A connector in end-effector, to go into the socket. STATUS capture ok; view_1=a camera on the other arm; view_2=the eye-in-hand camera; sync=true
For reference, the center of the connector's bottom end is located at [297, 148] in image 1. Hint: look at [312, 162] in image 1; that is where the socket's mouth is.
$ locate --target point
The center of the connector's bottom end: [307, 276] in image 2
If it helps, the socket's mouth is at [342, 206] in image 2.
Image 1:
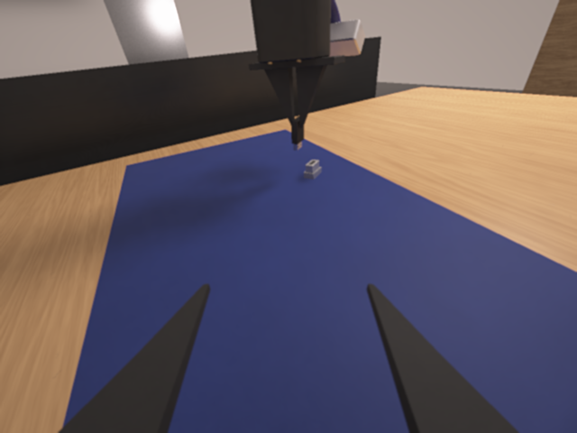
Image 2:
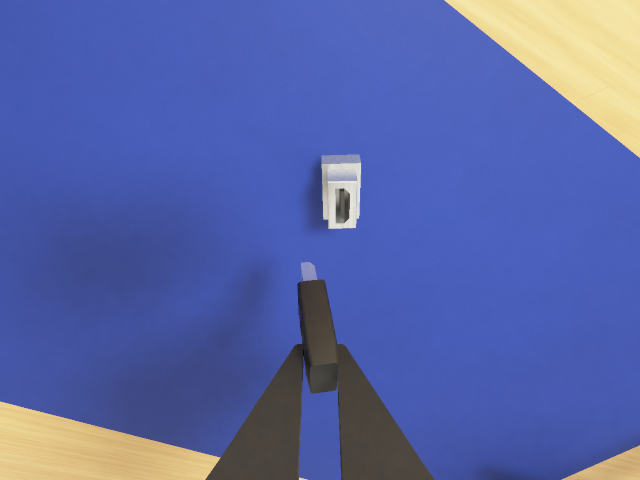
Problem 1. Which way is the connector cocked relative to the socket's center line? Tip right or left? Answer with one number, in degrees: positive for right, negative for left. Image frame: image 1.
-4
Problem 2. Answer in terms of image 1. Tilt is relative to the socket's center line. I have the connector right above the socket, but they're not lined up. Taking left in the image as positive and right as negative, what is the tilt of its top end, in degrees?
-4°
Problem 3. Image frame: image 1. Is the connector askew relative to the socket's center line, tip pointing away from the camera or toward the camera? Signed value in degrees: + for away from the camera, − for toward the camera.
9
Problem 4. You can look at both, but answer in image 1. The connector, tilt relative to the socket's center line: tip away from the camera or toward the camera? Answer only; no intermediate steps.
Away
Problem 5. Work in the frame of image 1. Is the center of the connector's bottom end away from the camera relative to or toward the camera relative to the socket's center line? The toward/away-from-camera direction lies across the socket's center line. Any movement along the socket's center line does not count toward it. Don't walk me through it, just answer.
Toward
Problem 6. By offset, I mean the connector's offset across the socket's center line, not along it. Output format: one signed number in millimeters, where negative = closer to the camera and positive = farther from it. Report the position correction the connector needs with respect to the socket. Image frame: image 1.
5.1
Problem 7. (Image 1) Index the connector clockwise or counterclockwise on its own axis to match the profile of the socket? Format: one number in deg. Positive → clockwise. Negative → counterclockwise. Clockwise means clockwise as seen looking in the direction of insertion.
-2
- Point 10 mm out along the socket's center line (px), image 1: [312, 155]
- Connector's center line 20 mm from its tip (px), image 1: [297, 132]
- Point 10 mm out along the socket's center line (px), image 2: [344, 221]
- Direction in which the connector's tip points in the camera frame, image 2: [-0.14, -0.67, 0.73]
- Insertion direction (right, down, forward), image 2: [0.00, -0.59, 0.80]
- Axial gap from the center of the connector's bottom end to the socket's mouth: 22.3 mm
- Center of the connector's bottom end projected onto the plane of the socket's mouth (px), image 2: [309, 236]
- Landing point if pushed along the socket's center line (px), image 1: [299, 165]
